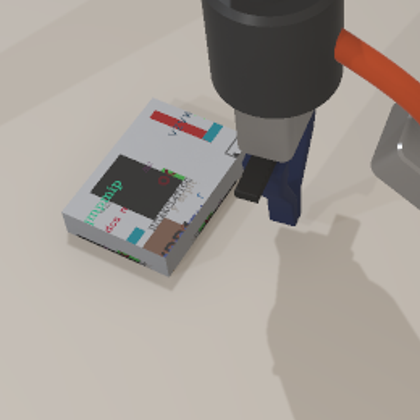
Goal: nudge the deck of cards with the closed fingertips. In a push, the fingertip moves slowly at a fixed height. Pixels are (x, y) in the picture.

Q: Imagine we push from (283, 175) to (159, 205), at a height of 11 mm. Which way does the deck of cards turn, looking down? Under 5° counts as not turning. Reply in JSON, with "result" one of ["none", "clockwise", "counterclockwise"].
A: {"result": "clockwise"}
